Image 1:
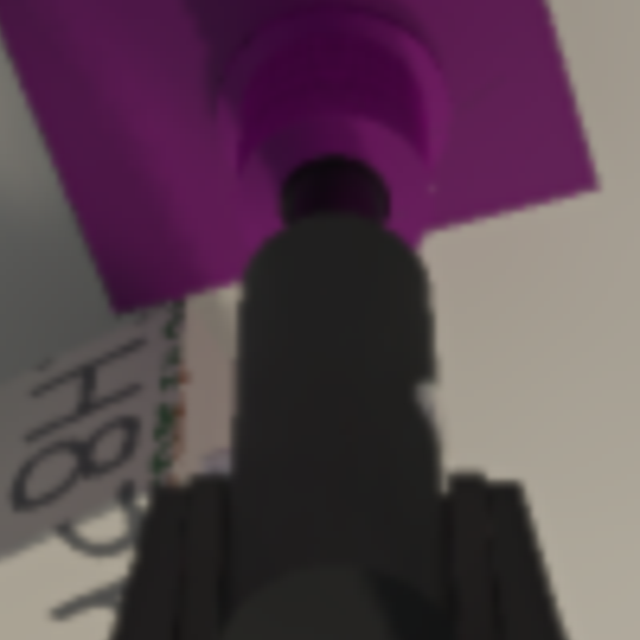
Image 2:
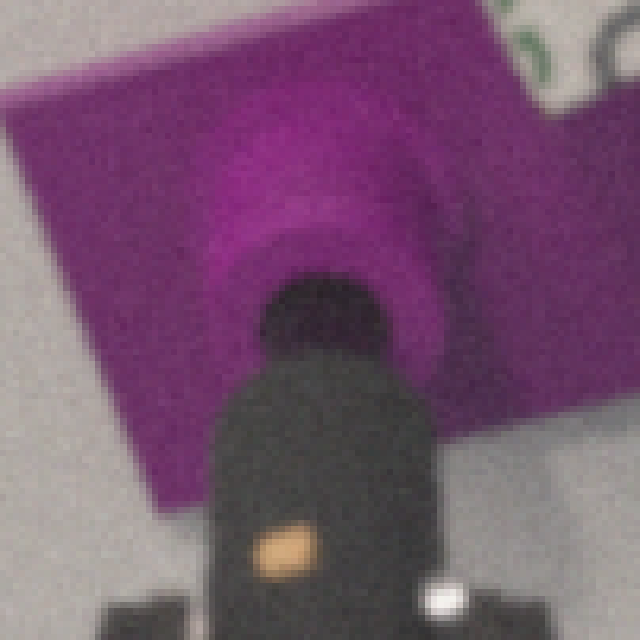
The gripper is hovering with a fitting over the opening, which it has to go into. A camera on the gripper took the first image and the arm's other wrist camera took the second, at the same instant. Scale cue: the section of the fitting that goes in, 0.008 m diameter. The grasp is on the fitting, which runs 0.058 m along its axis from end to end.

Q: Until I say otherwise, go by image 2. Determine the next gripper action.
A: It's lined up and straight, so guide it straight in.
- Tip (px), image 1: (334, 204)
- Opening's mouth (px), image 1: (334, 204)
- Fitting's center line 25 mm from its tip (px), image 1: (336, 371)
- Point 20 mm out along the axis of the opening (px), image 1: (336, 334)
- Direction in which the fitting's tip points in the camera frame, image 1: [0.01, -0.63, 0.78]
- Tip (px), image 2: (324, 333)
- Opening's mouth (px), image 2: (324, 331)
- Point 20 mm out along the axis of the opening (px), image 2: (324, 494)
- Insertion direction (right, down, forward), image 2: [0.02, -0.63, 0.78]
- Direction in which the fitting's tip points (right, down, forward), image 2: [0.01, -0.63, 0.78]
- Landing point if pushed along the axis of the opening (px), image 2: (324, 332)
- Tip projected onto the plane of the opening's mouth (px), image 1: (334, 203)
